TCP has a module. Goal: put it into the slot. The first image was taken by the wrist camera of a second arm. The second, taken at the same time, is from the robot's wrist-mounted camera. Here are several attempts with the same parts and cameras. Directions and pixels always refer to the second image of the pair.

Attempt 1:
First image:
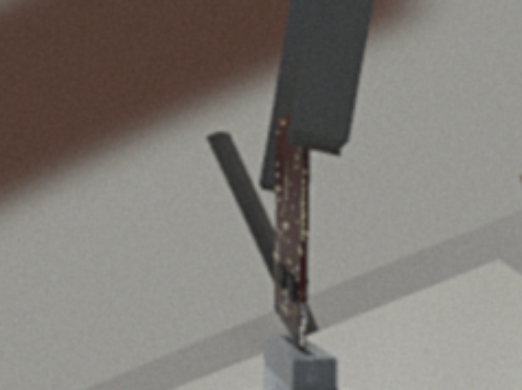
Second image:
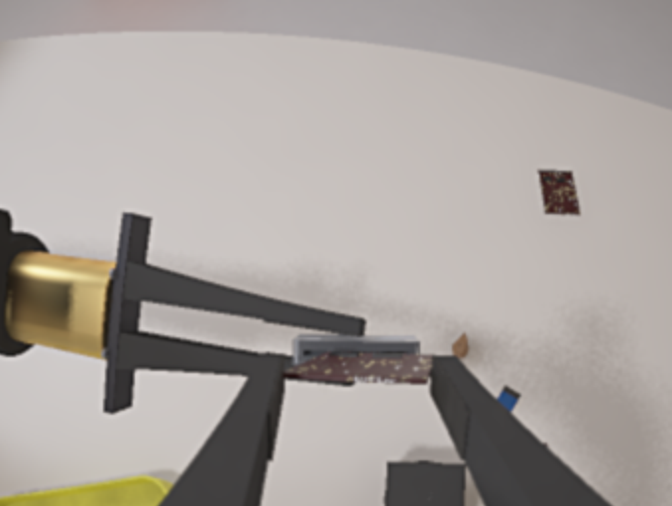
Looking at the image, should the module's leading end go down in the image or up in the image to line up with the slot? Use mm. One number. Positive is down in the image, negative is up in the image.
+0.1
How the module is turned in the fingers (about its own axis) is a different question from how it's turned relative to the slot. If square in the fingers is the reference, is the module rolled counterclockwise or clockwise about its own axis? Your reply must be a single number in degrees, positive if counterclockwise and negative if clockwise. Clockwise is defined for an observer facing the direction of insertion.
0
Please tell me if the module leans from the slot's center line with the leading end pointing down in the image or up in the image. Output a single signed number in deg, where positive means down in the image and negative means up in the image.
0
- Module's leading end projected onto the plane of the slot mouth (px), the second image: [381, 353]
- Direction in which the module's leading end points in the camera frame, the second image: [0.25, -0.04, 0.97]

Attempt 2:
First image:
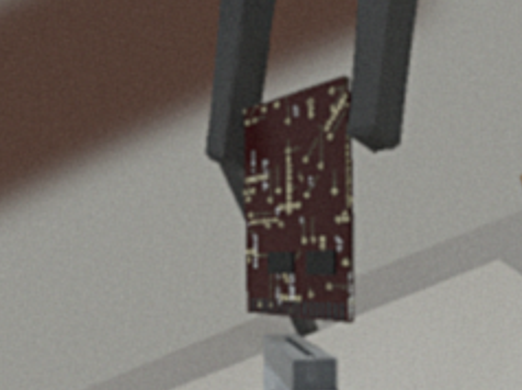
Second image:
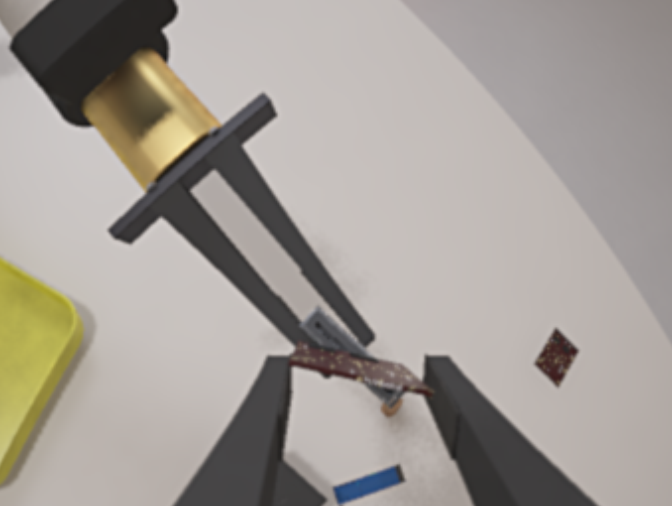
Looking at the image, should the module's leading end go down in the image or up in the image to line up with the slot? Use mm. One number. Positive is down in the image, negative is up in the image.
+2.3
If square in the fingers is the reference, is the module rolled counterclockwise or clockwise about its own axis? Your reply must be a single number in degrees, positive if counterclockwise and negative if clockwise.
-12
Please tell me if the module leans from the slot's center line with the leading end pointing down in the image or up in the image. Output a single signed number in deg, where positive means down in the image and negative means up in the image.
0
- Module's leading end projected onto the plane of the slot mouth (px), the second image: [349, 352]
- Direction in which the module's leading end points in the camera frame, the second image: [0.01, -0.04, 1.00]

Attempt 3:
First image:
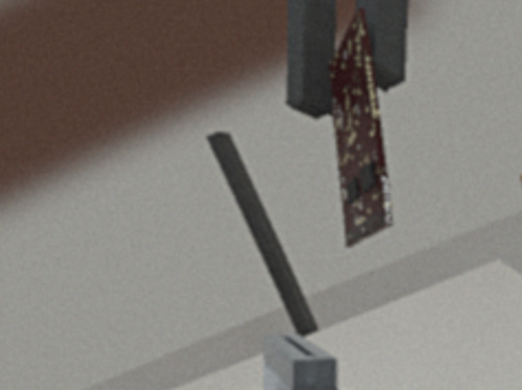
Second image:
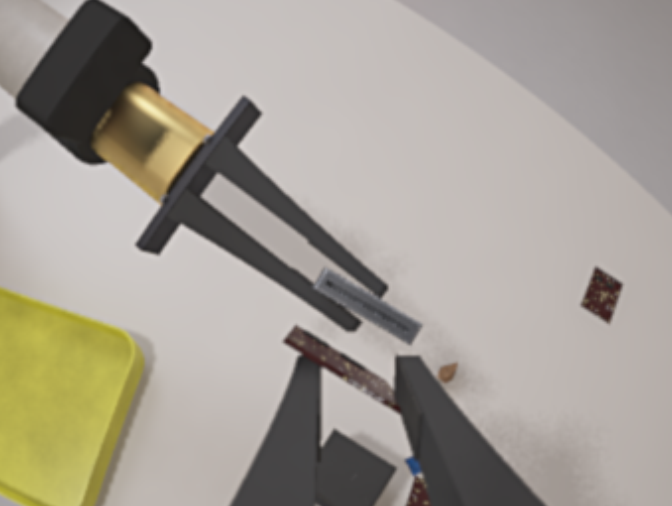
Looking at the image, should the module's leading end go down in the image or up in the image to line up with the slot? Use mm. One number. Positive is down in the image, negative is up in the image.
-16.2
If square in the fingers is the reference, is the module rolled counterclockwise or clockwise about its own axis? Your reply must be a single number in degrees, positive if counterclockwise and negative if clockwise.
-32
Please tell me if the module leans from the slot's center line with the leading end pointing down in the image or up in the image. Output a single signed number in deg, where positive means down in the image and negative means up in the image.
0
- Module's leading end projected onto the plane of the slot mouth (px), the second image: [346, 347]
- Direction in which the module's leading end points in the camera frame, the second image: [0.01, -0.04, 1.00]

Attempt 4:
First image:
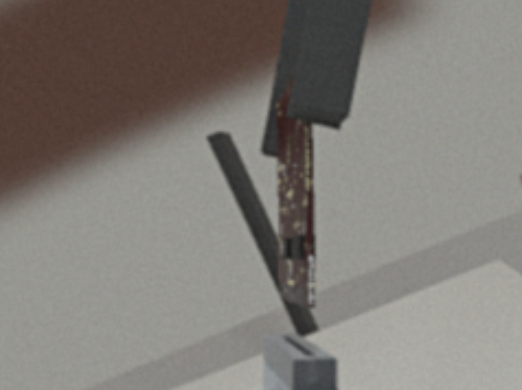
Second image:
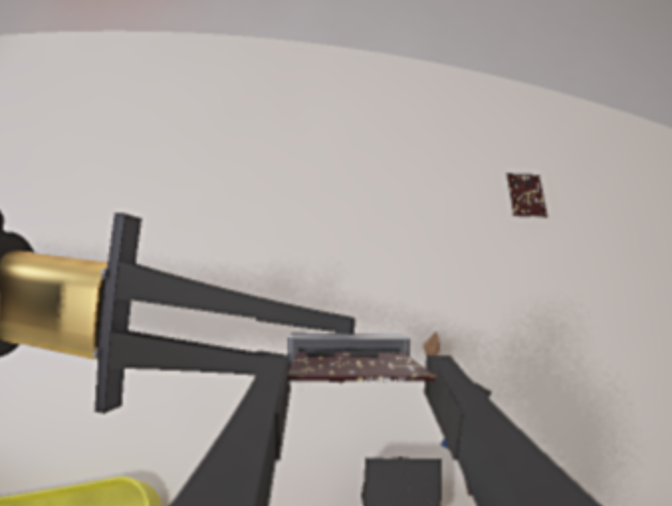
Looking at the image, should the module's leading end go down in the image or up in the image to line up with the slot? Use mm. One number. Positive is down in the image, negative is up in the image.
0.0
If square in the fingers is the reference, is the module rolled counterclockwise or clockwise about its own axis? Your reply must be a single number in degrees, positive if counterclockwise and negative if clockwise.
0
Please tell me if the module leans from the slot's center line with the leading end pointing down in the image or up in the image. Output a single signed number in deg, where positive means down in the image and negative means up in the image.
0
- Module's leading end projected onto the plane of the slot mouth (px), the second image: [349, 351]
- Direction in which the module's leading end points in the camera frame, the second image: [0.01, -0.04, 1.00]
